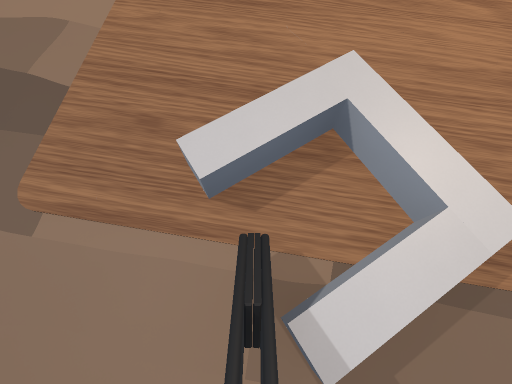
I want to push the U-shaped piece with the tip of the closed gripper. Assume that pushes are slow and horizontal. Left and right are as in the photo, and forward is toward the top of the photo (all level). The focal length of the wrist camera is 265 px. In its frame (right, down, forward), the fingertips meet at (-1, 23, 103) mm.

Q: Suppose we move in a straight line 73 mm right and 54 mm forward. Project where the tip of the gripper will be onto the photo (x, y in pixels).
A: (411, 133)

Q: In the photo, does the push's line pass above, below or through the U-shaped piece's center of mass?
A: Through it

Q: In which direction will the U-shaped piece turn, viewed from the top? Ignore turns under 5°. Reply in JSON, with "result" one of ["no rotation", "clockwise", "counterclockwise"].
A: {"result": "no rotation"}
